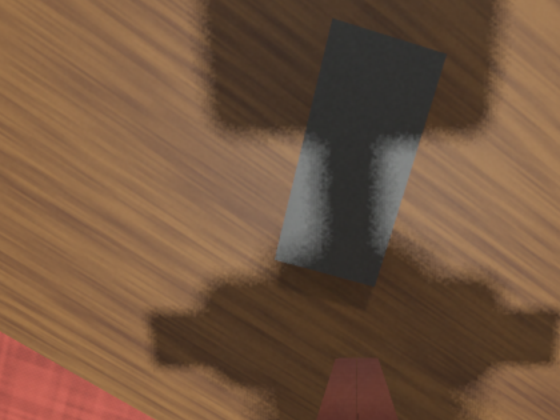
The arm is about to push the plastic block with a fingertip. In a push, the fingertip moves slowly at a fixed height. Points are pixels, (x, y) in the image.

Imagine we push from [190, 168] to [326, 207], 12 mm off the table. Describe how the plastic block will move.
It slides, and turns counterclockwise by about 25° (seen from above).

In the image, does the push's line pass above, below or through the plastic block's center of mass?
Below it

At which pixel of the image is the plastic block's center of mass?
[355, 160]

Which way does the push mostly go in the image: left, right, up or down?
right
